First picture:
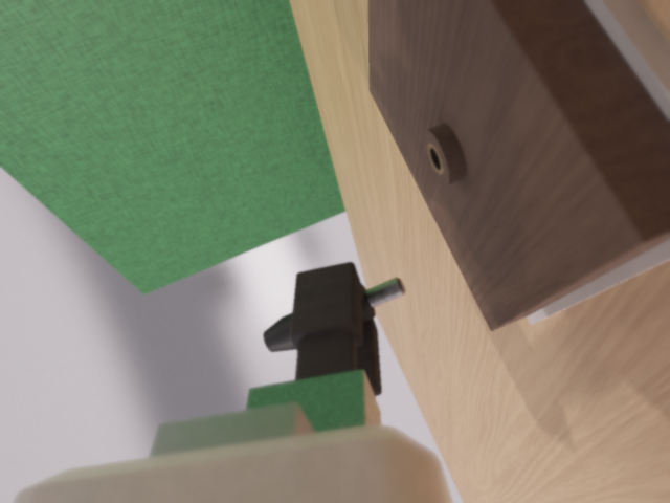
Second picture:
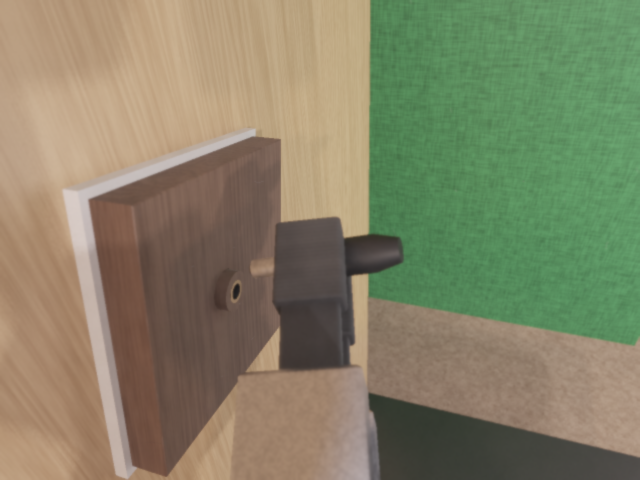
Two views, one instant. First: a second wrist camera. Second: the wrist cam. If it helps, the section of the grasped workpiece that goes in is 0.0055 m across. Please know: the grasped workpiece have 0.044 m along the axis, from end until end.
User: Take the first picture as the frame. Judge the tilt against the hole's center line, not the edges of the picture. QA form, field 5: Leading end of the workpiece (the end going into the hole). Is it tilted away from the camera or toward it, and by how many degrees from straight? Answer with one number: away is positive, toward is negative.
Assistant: -17°

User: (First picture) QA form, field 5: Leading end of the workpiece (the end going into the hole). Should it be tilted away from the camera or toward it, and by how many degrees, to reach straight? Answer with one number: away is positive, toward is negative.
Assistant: 17°

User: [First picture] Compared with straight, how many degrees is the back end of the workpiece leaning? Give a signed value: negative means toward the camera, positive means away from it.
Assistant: +17°

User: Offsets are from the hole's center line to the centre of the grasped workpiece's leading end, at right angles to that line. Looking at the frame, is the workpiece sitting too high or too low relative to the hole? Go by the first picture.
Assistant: Too low

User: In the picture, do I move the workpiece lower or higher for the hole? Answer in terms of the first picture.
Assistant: Move it higher in the picture.

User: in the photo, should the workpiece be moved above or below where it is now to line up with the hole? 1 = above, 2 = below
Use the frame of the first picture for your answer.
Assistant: 1

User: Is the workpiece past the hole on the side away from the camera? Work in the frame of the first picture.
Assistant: Yes

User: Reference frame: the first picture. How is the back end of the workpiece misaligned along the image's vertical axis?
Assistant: Tilted down

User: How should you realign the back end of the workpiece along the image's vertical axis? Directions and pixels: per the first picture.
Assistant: Tilt it up
